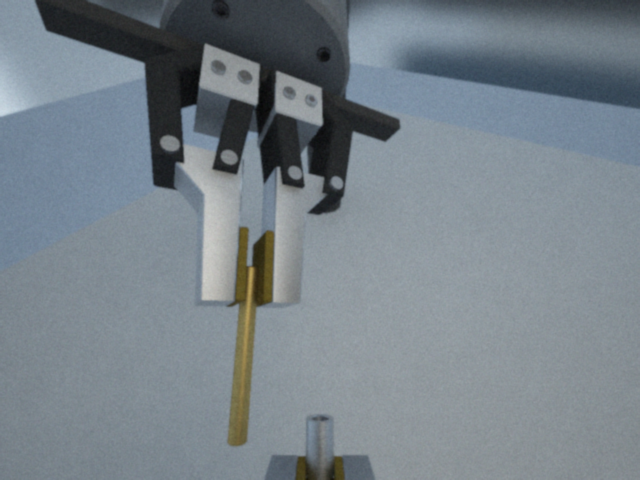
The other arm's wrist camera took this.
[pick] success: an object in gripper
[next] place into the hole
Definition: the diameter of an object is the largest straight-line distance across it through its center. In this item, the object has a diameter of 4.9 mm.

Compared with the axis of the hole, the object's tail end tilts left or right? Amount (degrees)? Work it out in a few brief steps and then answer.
Leading end at [237, 443]
30 mm back along its center line: [246, 319]
If it were straight, that would be at [245, 319]
The difference has a component of 1.4 px right
At about 3.66 px/mm, that's 1.4 / 3.66 = 0.4 mm
Its tail end leans asin(0.4 / 30) = 1° that way, so its leading end points left
Answer: right, 1°

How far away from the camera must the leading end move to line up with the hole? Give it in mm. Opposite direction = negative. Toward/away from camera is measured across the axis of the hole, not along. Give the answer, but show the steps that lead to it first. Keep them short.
Leading end at [237, 443], hole at [319, 417]
Gap along the axis ≈ 0.2 mm
Pushed straight in, it lands at [237, 444]
Its miss has a component of 22.9 px closer to the camera
Scale that way ≈ 1.18 px/mm
Offset = 22.9 / 1.18 = 19.4 mm
Answer: 19.4

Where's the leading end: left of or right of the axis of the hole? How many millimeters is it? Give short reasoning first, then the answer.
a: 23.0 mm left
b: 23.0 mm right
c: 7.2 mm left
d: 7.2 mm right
Leading end at [237, 443], hole at [319, 417]
Gap along the axis ≈ 0.2 mm
Pushed straight in, it lands at [237, 444]
Its miss has a component of 81.0 px left
Scale that way ≈ 3.52 px/mm
Offset = 81.0 / 3.52 = 23.0 mm
Answer: a

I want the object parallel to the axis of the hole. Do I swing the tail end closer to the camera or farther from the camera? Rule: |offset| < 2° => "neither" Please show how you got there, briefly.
Leading end at [237, 443]
30 mm back along its center line: [246, 319]
If it were straight, that would be at [245, 319]
The difference has a component of 0.1 px farther from the camera
At about 0.47 px/mm, that's 0.1 / 0.47 = 0.2 mm
Its tail end leans asin(0.2 / 30) = 0° that way
Answer: neither
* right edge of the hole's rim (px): [328, 417]
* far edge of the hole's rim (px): [319, 415]
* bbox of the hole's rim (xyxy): [311, 415, 328, 420]
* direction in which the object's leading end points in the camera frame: [-0.01, 0.96, -0.28]
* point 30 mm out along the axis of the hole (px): [319, 321]
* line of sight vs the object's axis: 72°
